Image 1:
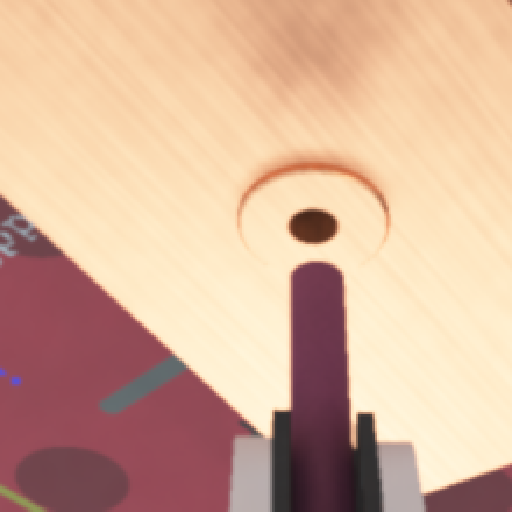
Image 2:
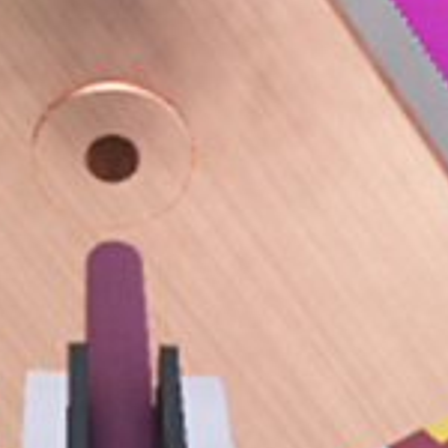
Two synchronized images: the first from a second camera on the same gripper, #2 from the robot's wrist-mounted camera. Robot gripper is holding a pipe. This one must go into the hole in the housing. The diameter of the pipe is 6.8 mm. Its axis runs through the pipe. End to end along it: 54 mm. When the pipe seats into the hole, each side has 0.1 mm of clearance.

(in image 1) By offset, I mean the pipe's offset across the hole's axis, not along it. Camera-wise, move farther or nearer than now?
Farther

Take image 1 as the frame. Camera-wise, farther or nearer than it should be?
Nearer

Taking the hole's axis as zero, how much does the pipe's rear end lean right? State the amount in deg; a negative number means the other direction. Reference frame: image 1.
0.0
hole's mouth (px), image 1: (313, 226)
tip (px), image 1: (316, 279)
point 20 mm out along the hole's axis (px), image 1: (316, 349)
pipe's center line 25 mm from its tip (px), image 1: (321, 463)
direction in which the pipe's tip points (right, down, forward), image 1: [0.05, -0.55, 0.83]
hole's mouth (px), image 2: (112, 159)
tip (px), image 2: (114, 265)
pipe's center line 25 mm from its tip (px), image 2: (120, 415)
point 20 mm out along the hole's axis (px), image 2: (116, 251)
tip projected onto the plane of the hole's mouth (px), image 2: (111, 199)
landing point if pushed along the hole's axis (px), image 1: (314, 196)
